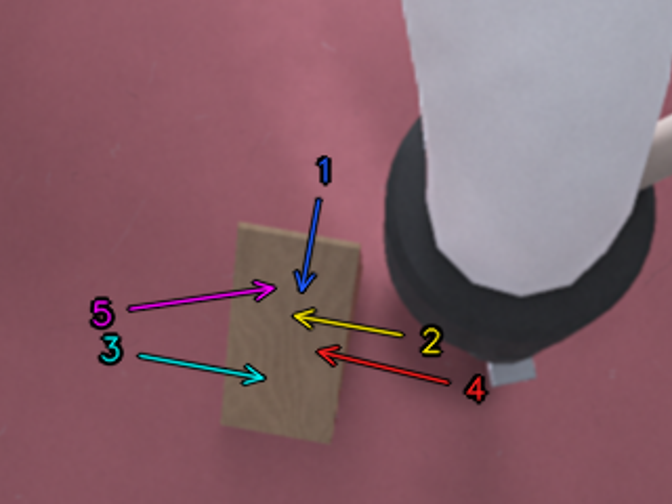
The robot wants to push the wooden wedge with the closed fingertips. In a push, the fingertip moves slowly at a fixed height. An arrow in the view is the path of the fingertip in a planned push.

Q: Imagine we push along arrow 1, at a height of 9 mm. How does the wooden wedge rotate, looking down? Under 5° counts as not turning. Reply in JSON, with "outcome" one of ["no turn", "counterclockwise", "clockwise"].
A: {"outcome": "no turn"}
